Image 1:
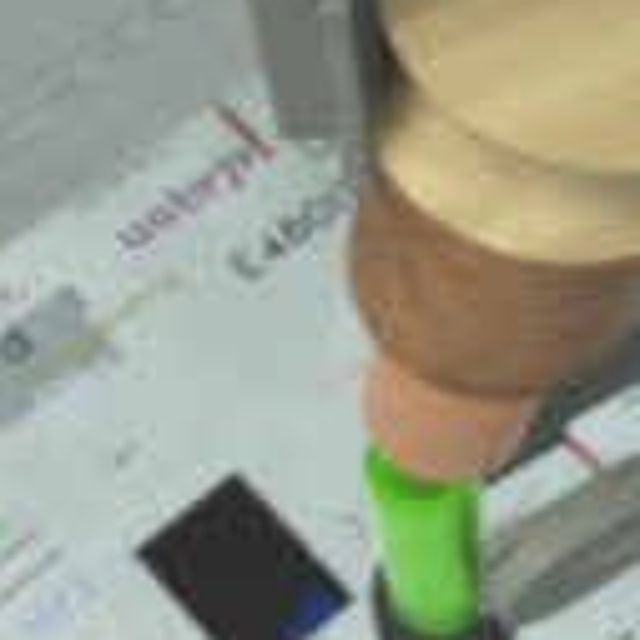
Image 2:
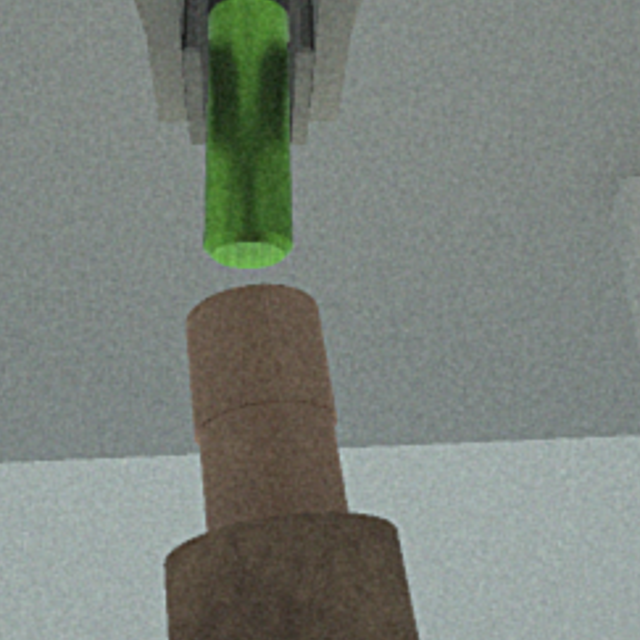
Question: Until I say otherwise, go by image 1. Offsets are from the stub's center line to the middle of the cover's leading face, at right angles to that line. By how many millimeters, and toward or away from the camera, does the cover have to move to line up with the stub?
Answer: 1 mm toward the camera.
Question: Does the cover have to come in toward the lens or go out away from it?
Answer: in
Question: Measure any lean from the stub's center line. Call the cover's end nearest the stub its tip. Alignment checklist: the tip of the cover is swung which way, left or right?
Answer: left
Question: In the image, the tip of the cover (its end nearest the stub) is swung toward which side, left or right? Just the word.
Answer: left
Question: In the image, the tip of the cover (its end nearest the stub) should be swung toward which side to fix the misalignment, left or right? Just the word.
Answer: right
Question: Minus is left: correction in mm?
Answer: -3 mm
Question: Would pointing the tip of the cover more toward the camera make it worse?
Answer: No
